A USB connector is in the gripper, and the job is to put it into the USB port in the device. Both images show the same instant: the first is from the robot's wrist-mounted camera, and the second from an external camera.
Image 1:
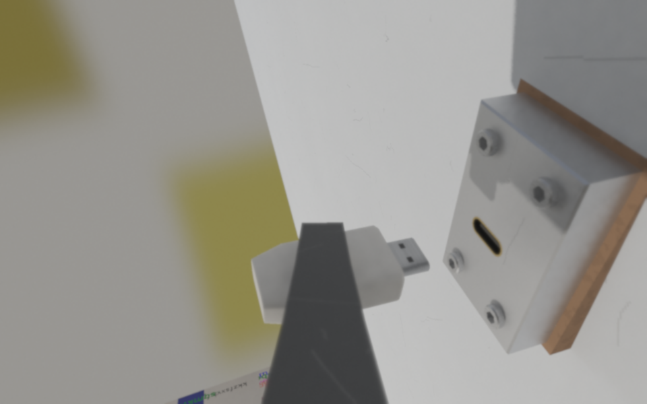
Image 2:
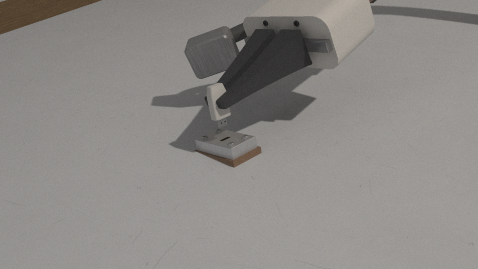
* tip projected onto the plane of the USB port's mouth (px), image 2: [225, 140]
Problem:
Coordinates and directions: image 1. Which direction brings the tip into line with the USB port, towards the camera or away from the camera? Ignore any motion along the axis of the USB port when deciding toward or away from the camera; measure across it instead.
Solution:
towards
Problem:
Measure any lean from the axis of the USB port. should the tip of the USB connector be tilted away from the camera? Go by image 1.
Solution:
no
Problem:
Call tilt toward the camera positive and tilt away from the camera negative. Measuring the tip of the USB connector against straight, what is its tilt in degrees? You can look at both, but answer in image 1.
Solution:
-2°
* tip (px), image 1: [420, 253]
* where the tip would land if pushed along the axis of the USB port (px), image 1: [474, 240]
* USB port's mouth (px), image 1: [486, 236]
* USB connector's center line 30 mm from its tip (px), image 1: [269, 287]
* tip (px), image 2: [223, 126]
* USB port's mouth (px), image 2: [225, 138]
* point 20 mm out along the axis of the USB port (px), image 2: [220, 114]
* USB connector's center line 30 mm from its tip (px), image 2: [215, 87]
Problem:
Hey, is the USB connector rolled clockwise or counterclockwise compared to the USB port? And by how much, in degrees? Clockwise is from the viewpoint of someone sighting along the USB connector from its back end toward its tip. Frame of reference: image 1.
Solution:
clockwise, 1°
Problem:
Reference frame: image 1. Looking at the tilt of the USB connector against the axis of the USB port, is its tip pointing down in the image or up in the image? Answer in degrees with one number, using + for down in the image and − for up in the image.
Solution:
+1
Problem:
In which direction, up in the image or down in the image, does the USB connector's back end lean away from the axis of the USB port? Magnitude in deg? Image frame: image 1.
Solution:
up, 1°
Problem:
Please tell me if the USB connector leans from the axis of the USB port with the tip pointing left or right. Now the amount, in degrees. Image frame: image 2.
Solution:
right, 1°
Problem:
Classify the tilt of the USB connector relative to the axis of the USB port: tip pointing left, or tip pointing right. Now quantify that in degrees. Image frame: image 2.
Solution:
right, 1°
